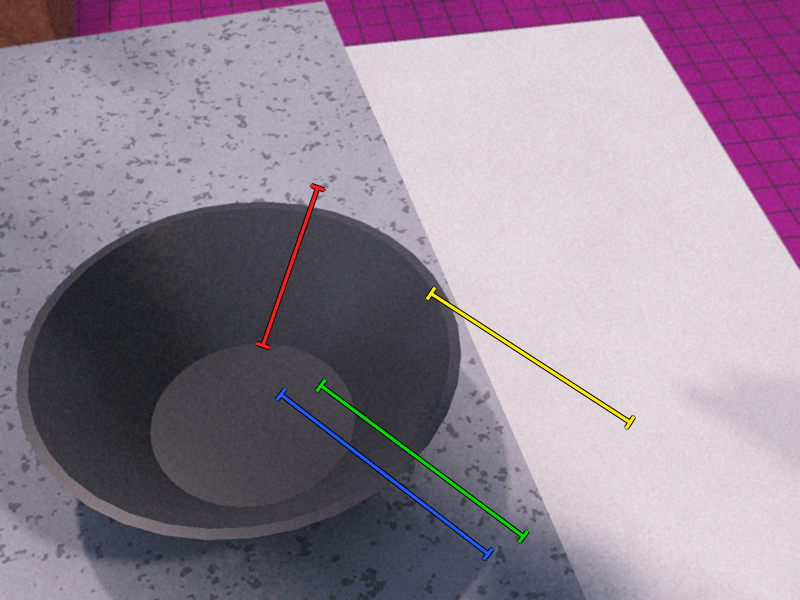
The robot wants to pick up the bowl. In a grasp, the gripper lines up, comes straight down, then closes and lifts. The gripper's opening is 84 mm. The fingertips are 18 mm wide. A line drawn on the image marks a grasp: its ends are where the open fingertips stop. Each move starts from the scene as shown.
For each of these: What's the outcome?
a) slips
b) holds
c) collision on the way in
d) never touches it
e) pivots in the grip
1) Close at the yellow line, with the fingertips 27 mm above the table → c
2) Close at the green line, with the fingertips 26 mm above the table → e
